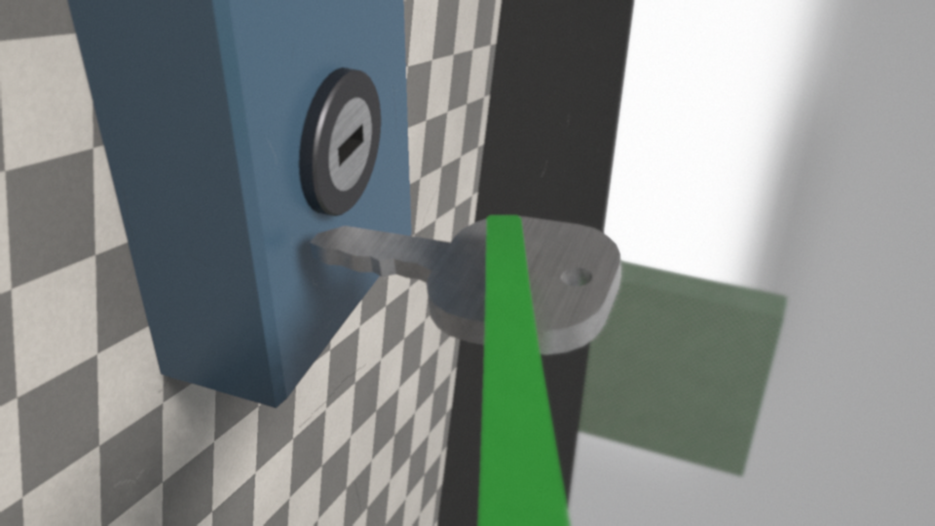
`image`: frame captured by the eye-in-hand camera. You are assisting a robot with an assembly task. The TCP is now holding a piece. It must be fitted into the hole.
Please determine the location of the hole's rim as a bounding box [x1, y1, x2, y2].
[337, 122, 363, 167]
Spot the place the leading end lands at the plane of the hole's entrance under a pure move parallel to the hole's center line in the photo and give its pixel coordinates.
[313, 245]
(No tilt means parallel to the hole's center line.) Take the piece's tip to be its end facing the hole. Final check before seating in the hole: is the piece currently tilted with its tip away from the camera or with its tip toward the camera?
It is tilted with its tip 3° away from the camera.
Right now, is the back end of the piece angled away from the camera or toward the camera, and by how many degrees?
Toward the camera, 3 degrees
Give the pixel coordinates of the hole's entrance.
[350, 144]
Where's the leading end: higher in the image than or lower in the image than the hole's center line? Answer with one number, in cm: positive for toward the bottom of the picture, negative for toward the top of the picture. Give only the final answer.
1.54
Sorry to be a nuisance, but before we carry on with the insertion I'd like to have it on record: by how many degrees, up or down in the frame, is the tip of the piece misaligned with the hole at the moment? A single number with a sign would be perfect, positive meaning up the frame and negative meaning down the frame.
-4°
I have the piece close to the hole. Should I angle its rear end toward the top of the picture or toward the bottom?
Bottom
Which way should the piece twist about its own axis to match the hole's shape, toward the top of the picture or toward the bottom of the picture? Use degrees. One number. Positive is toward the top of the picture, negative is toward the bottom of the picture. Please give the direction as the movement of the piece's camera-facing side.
1
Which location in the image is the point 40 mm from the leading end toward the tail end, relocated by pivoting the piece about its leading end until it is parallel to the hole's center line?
[587, 310]
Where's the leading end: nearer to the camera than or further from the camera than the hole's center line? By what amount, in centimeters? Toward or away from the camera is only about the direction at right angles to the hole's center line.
Nearer, 0.52 cm
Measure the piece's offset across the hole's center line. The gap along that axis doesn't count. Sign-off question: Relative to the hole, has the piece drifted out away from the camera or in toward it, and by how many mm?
In toward the camera, 5.2 mm
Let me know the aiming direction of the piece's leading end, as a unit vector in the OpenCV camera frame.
[-0.93, -0.15, 0.33]
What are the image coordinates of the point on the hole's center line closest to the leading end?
[352, 145]
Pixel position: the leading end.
[315, 245]
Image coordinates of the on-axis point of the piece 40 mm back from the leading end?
[588, 290]
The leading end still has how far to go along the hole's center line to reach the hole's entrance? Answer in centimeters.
0.03 cm
